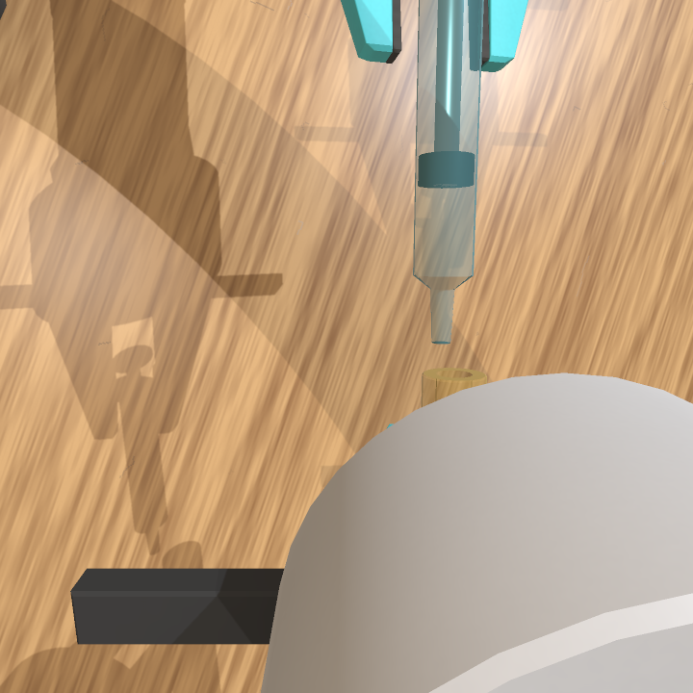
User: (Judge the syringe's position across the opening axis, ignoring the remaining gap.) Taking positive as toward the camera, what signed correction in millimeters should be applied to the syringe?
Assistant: -10.4 mm

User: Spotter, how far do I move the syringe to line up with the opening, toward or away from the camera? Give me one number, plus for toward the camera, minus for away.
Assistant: -10.4 mm

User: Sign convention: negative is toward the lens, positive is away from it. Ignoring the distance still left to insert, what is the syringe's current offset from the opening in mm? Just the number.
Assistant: -10.4

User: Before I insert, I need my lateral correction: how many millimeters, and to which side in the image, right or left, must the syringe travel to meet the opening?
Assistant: 3.3 mm, right

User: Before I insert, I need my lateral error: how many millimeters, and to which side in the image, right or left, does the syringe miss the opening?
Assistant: 3.3 mm, left

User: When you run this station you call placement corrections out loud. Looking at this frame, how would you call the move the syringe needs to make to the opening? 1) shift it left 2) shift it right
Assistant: 2
